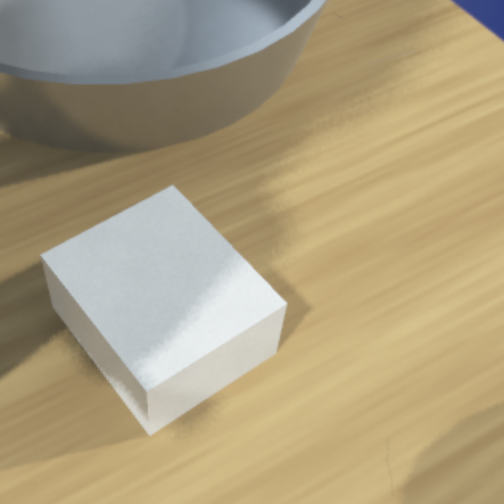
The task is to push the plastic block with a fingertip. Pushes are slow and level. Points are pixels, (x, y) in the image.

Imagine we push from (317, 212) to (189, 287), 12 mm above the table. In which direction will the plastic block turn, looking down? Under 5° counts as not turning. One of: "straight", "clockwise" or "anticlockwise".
straight
